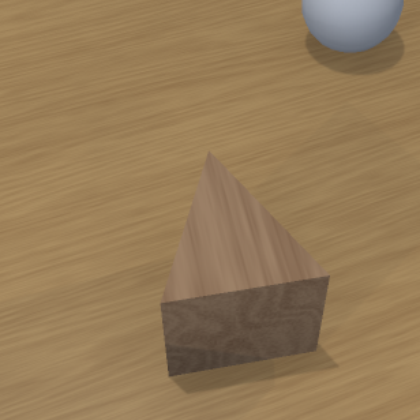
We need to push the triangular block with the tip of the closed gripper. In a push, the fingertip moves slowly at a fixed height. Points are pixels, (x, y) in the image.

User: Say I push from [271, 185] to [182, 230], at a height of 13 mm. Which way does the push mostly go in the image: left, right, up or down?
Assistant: left

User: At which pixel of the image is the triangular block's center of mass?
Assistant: [231, 279]

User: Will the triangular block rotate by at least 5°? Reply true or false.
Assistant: true
